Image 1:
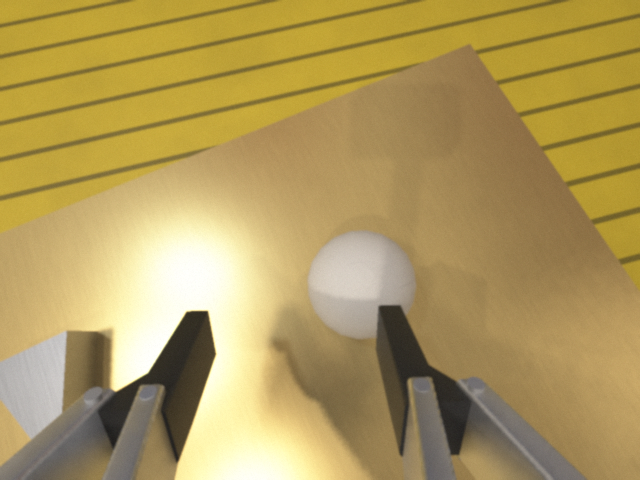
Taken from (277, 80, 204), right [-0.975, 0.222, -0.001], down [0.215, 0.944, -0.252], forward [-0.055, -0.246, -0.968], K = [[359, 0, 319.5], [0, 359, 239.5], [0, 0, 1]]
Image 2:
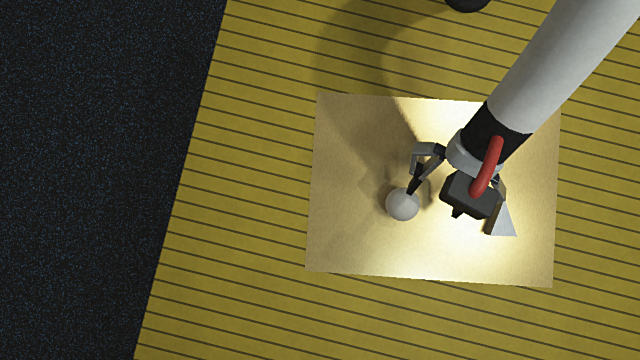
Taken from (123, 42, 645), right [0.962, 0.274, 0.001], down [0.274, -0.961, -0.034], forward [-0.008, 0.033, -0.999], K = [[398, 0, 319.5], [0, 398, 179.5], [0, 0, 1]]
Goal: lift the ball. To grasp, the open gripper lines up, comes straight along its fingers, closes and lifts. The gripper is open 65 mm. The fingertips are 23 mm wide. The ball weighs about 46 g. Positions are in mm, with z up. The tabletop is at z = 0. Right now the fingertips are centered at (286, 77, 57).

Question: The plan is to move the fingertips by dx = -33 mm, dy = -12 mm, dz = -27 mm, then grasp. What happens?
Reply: It's held firmly, and lifts cleanly.

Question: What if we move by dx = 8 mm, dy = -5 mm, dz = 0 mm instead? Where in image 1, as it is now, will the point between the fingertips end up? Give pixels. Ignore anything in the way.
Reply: (273, 323)

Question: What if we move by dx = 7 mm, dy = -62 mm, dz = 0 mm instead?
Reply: (250, 192)

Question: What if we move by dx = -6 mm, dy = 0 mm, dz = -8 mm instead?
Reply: (309, 328)

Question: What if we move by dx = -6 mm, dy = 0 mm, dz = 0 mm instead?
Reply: (310, 327)
